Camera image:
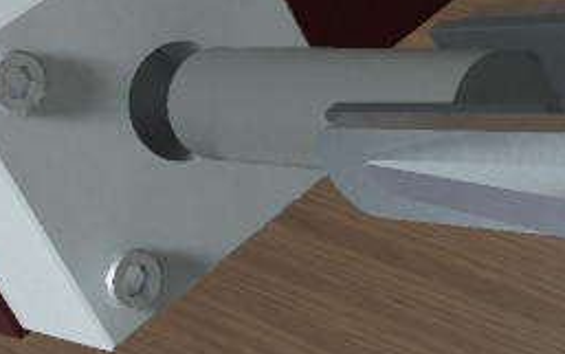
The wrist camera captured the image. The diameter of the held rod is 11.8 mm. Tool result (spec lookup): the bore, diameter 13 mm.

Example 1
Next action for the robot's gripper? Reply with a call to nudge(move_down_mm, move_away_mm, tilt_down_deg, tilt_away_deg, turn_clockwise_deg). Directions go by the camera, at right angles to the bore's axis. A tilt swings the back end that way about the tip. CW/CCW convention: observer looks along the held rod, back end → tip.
nudge(0.0, -0.1, 0, 0, 0)
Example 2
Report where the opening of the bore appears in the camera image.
[182, 101]
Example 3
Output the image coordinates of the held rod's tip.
[217, 103]
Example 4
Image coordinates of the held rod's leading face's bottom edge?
[213, 159]
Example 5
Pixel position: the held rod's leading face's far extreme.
[265, 106]
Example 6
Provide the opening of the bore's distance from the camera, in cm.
21.5 cm
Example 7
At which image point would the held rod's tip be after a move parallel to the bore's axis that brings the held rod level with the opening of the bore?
[183, 100]
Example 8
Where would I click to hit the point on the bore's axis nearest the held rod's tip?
[216, 103]
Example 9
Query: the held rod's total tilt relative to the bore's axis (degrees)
0 degrees
